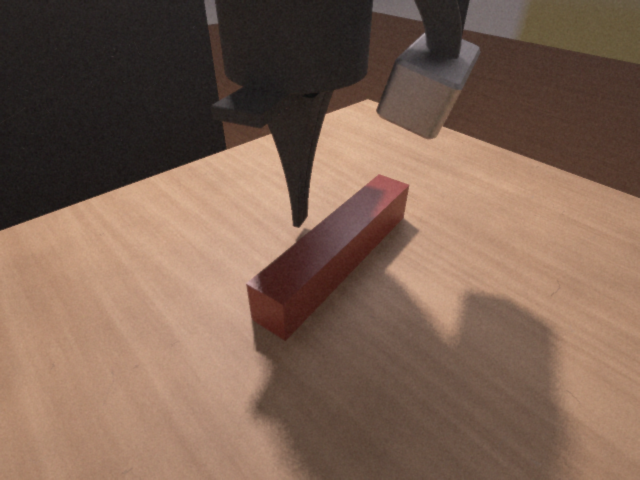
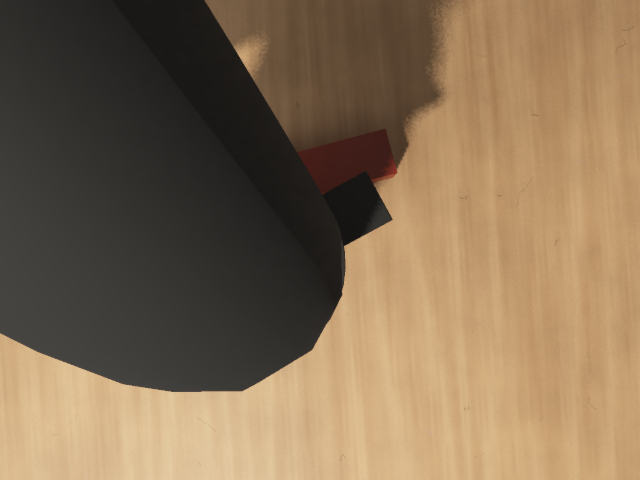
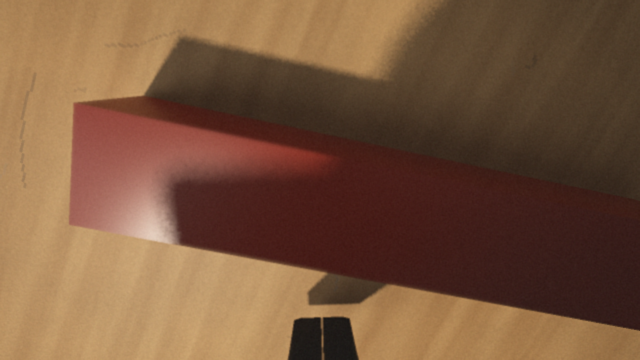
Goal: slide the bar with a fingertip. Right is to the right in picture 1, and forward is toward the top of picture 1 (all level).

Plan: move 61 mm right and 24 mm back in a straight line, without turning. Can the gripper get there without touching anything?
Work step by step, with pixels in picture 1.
Path of the gripper's tip: (300, 222) to (403, 248)
Height above the table: 7 mm to 7 mm
After 21 mm, a finger hits the bar at (332, 212).
Answer: No
